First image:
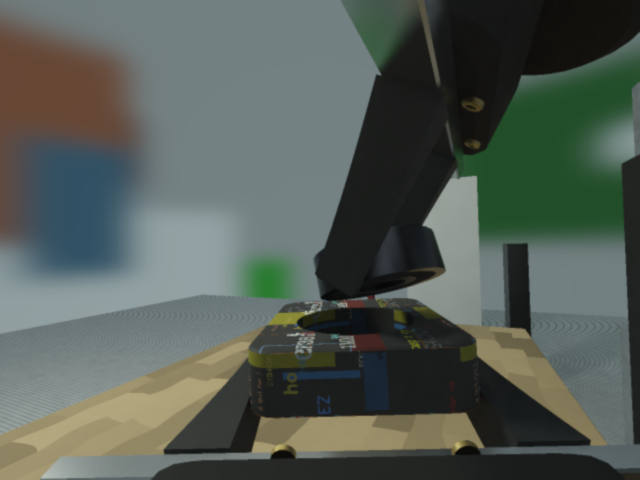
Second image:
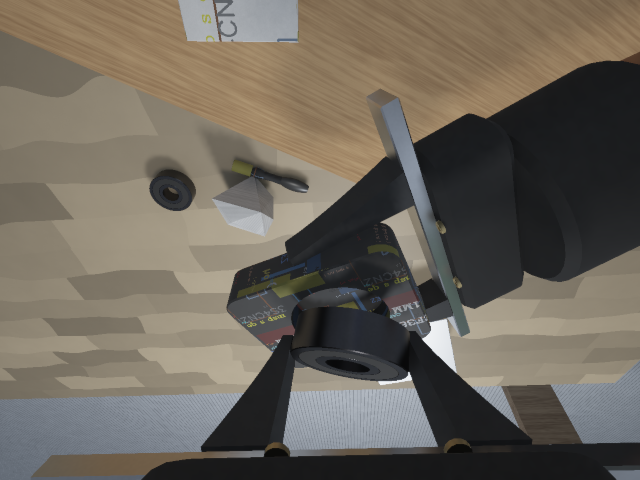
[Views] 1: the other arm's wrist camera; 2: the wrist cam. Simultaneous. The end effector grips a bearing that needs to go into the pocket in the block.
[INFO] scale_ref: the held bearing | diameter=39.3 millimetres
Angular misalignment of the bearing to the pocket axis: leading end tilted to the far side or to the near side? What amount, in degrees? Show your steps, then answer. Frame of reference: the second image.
If it were straight, the bearing would be seen about 57° from end-on
It's seen about 72° from end-on
Its back end leans 72 - 57 = 15° to the far side, so its leading end points to the near side
Answer: 15° to the near side
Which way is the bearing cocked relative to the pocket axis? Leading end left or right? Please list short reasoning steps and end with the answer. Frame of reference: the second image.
Leading end at (352, 329)
10 mm back along its center line: (348, 358)
If it were straight, that would be at (354, 355)
The difference has a component of 6.4 px left
At about 3.02 px/mm, that's 6.4 / 3.02 = 2.1 mm
Its back end leans asin(2.1 / 10) = 12° that way, so its leading end points right
Answer: right
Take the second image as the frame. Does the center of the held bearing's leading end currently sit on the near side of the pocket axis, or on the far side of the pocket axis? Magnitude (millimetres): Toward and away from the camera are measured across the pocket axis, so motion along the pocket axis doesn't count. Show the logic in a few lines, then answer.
The second image: leading end at (352, 329), pocket at (340, 319)
The first image: leading end at (381, 286), pocket at (355, 318)
Let g be the gap along the axis, d the offset away from the second image's camera, and s the offset to the right in the second image
s ≈ 4.1 mm
In the second image it looks 3.5 mm out along the axis: 0.83 g + 0.56 d - 0.01 s = 3.5
In the first image it looks 8.8 mm across the axis (right is positive): -0.95 d - 0.3 s = 8.8
Solving: g = 11.4 mm, d = -10.6 mm
Answer: 10.6 mm to the near side
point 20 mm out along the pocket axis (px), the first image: (352, 259)
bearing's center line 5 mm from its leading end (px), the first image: (377, 270)
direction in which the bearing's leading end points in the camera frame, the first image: [0.19, 0.93, -0.31]
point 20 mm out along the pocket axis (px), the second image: (343, 367)
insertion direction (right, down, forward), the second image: [0.00, -0.66, 0.75]
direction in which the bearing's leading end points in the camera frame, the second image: [0.18, -0.82, 0.54]
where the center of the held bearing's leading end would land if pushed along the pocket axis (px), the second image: (349, 302)
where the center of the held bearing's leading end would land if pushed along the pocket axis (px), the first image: (383, 322)
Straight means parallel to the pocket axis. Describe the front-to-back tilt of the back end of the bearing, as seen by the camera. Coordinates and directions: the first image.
Leaning away from the camera
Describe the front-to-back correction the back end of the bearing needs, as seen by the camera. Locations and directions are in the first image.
Leaning toward the camera
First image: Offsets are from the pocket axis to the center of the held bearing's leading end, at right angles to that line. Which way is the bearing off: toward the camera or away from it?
Toward the camera, 6.7 mm.
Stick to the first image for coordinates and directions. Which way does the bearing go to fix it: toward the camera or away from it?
Away from the camera, 6.7 mm.
